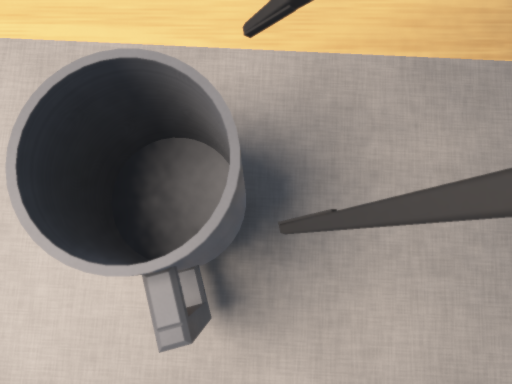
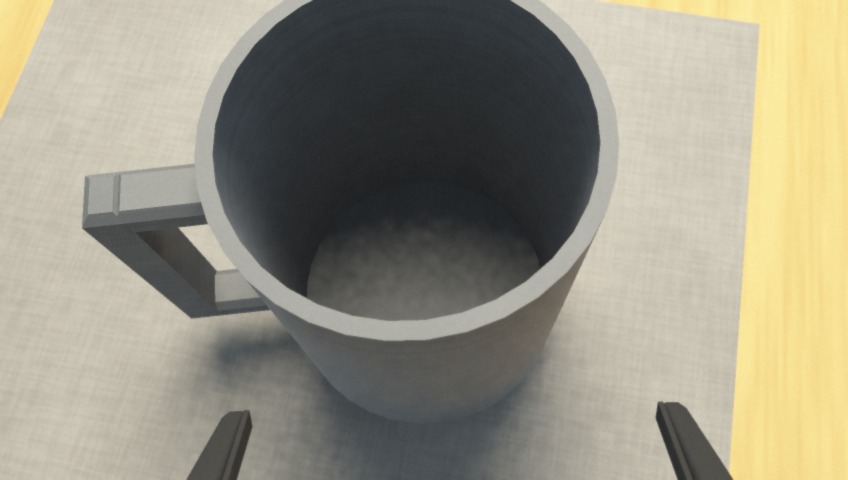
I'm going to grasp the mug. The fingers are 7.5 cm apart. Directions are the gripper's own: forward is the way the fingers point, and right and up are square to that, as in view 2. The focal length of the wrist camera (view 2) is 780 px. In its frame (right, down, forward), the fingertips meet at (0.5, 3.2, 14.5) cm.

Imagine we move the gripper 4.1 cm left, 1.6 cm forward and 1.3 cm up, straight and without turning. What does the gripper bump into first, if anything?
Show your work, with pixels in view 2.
Path of the gripper's tip: (452, 413) to (238, 312)
Height above the table: 9.0 cm to 9.0 cm
After 3.1 cm, a finger hits the mug at (501, 331).
Answer: The mug
